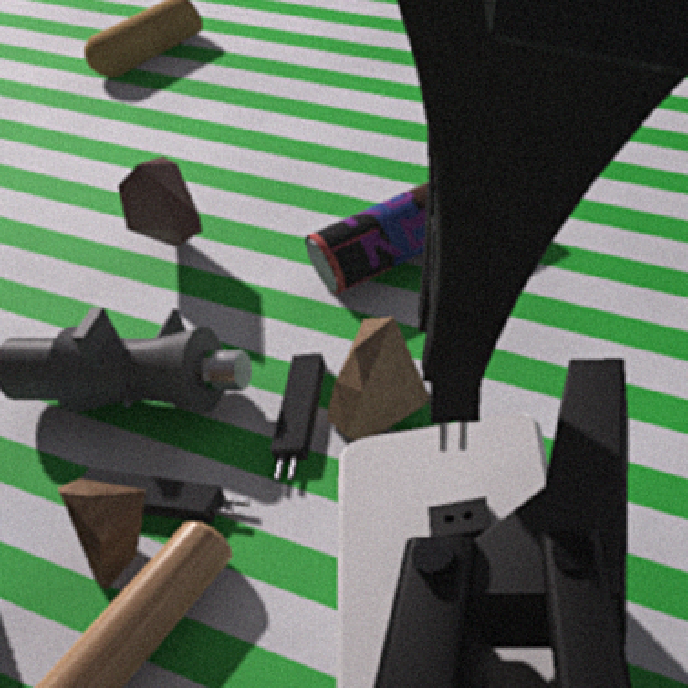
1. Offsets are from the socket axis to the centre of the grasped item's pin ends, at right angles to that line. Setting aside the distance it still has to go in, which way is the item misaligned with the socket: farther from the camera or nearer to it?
Farther
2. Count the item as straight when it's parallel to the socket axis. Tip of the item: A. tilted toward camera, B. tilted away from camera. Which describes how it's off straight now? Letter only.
A
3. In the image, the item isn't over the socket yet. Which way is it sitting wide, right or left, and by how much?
Right, 1 mm
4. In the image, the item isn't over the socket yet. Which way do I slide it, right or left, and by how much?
Left, 1 mm
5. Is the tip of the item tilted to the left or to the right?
The tip is tilted to the left.
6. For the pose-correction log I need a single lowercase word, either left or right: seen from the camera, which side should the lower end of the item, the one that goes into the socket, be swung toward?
right
